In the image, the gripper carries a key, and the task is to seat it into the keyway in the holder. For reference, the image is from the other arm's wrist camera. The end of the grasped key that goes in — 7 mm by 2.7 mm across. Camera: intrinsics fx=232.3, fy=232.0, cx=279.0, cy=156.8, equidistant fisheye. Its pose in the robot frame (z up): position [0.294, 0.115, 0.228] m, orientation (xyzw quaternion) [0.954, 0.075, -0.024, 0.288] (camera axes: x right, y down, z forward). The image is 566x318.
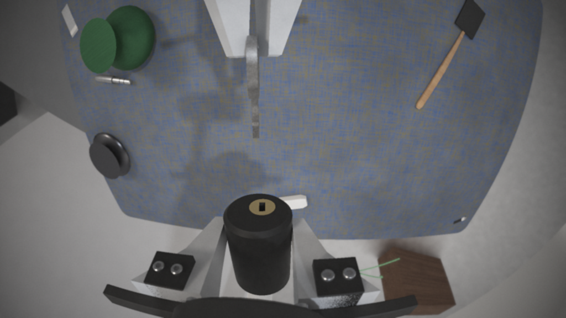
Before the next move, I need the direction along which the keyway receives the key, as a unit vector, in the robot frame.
[0.14, -0.98, 0.13]

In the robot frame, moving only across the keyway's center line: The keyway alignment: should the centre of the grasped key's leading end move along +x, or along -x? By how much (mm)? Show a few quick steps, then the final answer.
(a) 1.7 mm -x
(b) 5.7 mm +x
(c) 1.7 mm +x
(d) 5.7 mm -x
Move right ≈ 1.1 mm, along [0.97, 0.12, -0.19]
Move to the far side ≈ -3.9 mm, along [-0.17, -0.16, -0.97]
x: 1.1 × 0.97 + -3.9 × -0.17 = 1.7 mm
So: c

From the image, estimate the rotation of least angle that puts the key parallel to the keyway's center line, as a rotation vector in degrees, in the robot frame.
[0, 0, 0]

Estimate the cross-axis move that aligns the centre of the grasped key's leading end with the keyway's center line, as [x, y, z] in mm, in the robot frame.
[1.8, 0.8, 3.6]

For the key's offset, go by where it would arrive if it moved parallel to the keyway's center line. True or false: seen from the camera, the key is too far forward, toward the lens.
False
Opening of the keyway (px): [262, 206]
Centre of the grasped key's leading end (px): [256, 137]
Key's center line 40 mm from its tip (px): [253, 44]
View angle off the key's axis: 70°
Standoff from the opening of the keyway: 35.1 mm
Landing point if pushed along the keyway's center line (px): [259, 202]
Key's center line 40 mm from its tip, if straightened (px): [253, 44]
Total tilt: 0°
